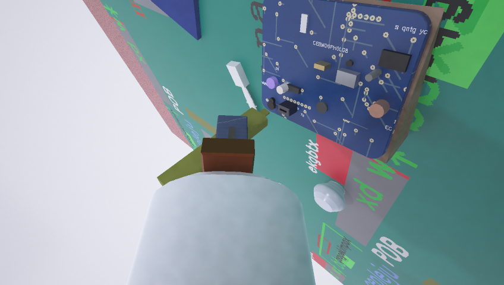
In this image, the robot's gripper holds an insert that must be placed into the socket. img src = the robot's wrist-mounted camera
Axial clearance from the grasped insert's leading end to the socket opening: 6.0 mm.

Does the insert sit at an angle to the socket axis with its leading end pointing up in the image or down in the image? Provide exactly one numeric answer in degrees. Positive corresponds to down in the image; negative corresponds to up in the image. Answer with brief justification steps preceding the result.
Leading end at x=267, y=110
50 mm back along its center line: x=198, y=163
If it were straight, that would be at x=194, y=149
The difference has a component of 14.5 px down in the image
At about 2.08 px/mm, that's 14.5 / 2.08 = 7.0 mm
Its rear end leans asin(7.0 / 50) = 8° that way, so its leading end points up in the image
Final answer: -8
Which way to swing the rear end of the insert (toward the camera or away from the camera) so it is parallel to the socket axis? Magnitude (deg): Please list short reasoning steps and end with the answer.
If it were straight, the insert would be seen about 50° from end-on
It's seen about 58° from end-on
Its rear end leans 58 - 50 = 8° away from the camera, so its leading end points toward the camera
Final answer: toward, 8 deg
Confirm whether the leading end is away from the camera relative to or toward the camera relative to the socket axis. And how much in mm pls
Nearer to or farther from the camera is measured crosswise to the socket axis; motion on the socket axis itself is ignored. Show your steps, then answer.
Leading end at x=267, y=110, socket at x=283, y=110
Gap along the axis ≈ 6.0 mm
Pushed straight in, it lands at x=274, y=106
Its miss has a component of 6.0 px away from the camera
Scale that way ≈ 1.18 px/mm
Offset = 6.0 / 1.18 = 5.1 mm
Final answer: away, 5.1 mm
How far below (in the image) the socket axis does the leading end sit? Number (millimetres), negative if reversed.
-4.4
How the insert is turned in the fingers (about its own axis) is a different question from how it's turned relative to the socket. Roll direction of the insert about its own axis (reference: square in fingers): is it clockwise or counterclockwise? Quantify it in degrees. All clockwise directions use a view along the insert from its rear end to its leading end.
Can't tell exactly from this view: probably between 20 deg clockwise and 23 deg counterclockwise. A closer look or another angle would help.
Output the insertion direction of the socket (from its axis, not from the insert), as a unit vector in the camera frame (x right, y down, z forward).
[0.72, -0.43, 0.55]
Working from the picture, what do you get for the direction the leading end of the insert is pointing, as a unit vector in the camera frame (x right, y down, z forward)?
[0.71, -0.57, 0.41]
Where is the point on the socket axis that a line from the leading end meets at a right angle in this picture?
x=276, y=114
